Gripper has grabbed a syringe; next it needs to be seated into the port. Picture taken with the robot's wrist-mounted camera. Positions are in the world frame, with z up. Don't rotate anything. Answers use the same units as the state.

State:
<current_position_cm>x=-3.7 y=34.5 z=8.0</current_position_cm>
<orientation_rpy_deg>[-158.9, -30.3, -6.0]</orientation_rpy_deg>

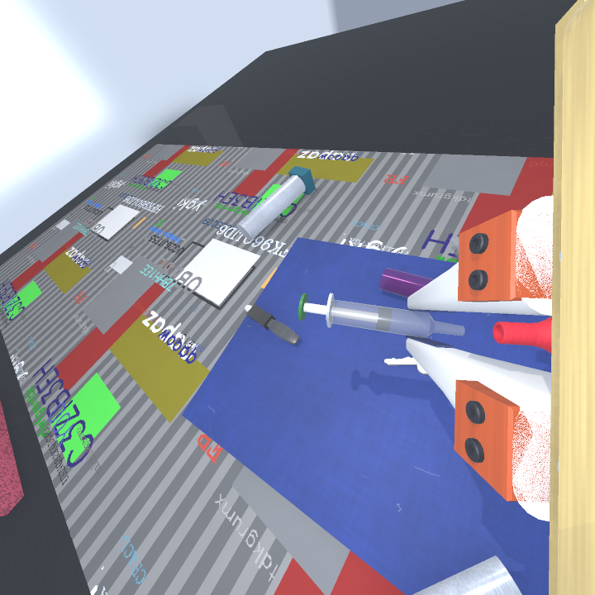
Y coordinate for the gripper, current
34.5 cm
